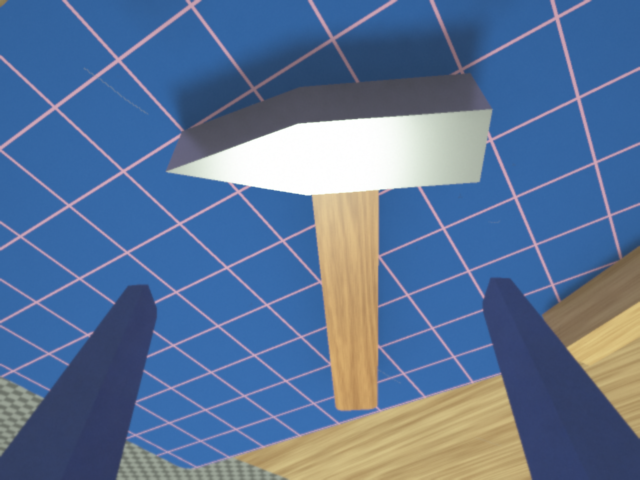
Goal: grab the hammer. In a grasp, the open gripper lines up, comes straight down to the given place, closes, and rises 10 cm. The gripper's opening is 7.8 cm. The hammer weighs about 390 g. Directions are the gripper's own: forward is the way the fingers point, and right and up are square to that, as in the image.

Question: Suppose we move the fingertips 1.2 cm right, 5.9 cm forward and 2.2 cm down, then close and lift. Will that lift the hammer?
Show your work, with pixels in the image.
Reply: Open fingertips: (241, 213) and (460, 209)
Their height above the table: 1.3 cm
Way in: clear.
The fingers overlap it by 0.5 cm from their tips.
Width at the pads: 2.2 cm
Once gripped, the pads press on it about 5° from head-on.
Weight: about 390 g
Center of mass: (352, 157), 2.2 cm horizontally from the middle of where it's gripped
The pads can hold that.
Answer: Yes.

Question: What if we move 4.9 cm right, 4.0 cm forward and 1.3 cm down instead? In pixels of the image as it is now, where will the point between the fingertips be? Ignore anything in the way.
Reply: (474, 223)

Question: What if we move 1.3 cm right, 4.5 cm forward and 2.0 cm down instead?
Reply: (357, 230)

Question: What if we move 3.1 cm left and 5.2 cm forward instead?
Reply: (217, 171)

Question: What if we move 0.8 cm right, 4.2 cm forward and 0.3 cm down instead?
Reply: (345, 195)

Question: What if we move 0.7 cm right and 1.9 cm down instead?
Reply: (346, 341)

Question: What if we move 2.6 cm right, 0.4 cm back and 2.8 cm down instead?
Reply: (419, 373)

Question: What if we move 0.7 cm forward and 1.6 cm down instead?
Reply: (320, 315)
